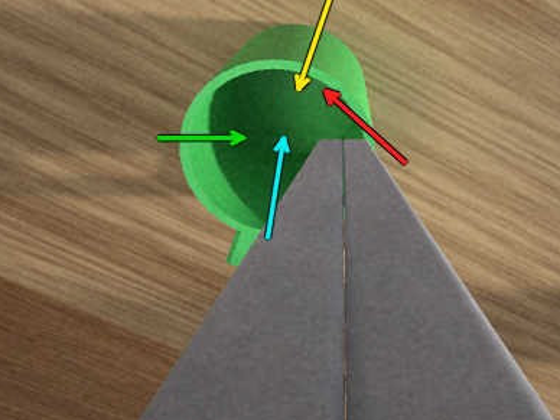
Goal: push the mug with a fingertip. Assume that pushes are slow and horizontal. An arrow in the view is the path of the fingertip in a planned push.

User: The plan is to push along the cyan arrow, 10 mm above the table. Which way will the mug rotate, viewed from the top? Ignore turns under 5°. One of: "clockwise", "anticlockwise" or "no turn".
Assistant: no turn
